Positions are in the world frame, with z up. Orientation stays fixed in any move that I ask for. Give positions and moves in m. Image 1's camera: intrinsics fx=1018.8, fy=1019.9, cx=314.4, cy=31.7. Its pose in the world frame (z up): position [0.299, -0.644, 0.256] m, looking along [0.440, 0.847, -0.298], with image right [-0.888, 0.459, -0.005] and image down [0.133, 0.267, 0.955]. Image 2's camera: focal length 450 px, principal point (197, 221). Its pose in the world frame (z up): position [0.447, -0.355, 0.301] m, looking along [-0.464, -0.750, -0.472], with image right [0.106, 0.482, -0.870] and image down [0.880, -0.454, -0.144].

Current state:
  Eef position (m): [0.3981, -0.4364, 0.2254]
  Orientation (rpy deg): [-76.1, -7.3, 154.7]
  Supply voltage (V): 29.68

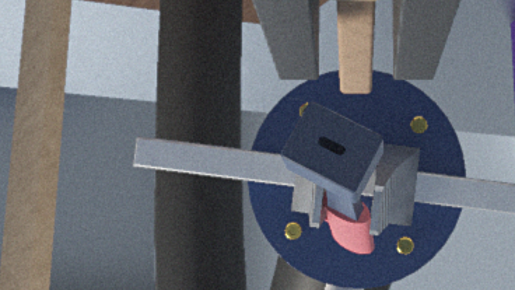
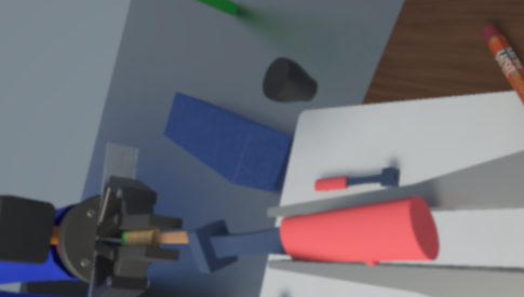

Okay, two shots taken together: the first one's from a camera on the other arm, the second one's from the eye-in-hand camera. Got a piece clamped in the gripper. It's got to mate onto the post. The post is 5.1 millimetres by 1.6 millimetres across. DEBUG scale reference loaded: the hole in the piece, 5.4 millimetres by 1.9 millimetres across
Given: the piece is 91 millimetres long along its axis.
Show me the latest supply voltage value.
29.68 V
